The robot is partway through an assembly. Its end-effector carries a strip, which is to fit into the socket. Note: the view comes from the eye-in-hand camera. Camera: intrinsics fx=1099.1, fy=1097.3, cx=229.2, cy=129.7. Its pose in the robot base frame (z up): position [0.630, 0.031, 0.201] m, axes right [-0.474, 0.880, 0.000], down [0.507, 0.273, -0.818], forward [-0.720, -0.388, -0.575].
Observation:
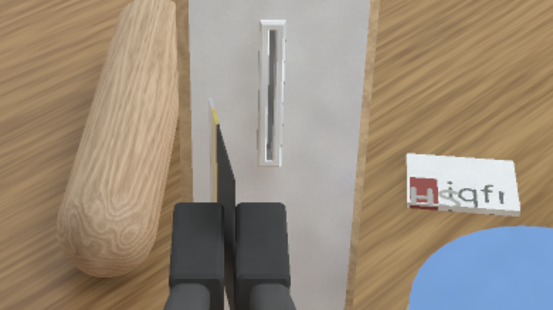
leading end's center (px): [211, 167]
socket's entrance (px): [271, 98]
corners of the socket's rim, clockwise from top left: [269, 31], [275, 31], [272, 160], [266, 160]
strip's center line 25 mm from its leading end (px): [231, 245]
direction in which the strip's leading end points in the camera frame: [-0.14, -0.46, 0.88]
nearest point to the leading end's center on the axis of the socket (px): [272, 129]
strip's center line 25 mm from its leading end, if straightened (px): [209, 262]
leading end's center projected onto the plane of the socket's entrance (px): [212, 135]
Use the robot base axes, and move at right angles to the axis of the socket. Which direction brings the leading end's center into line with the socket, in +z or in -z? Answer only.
+z
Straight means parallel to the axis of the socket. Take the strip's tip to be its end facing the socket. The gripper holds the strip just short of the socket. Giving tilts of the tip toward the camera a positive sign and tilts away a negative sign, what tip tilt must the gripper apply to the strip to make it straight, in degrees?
+8°
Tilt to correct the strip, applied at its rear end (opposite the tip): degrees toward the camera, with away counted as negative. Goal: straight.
-8°
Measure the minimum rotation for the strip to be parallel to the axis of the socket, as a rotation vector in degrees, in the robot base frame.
[-4, 7, -8]
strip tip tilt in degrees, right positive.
-8
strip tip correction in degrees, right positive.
8
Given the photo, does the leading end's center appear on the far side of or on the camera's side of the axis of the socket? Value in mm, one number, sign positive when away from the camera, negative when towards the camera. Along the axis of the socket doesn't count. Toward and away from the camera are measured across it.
8.0
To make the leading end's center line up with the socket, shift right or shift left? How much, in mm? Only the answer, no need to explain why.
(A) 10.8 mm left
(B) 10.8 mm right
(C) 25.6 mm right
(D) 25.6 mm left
B
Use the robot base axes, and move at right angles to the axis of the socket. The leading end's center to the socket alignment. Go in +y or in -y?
+y
